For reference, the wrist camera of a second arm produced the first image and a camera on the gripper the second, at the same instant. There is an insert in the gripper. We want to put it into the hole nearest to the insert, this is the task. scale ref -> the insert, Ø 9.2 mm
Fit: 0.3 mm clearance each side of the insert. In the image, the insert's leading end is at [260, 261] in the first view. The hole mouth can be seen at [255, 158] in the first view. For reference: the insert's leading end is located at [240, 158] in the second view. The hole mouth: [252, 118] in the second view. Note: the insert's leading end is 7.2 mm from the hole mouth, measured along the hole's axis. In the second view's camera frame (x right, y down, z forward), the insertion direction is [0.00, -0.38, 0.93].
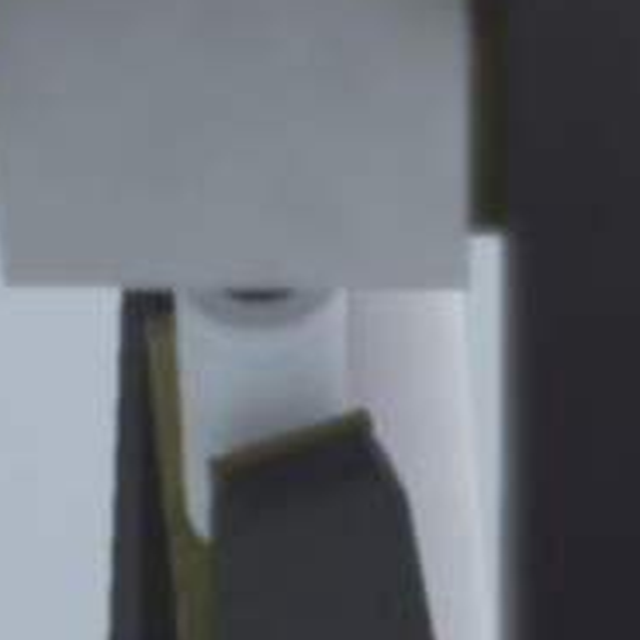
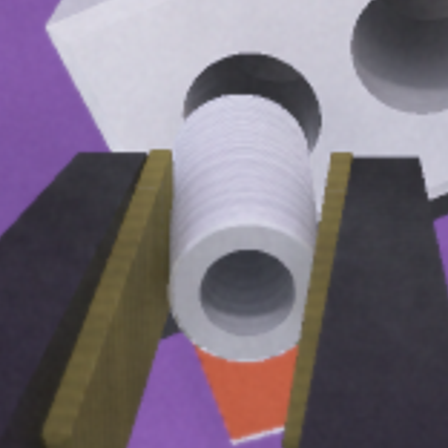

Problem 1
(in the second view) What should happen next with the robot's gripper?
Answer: Tilt the insert's tail end 7° to the left, pivoting on its tip. Then slide it straight in.

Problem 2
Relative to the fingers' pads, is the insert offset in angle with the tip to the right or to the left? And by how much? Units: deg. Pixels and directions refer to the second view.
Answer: left, 7°
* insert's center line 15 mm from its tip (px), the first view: [263, 428]
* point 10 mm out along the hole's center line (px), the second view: [237, 170]
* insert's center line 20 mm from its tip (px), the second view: [247, 281]
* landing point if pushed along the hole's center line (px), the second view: [250, 121]
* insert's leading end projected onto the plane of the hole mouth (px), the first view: [252, 160]
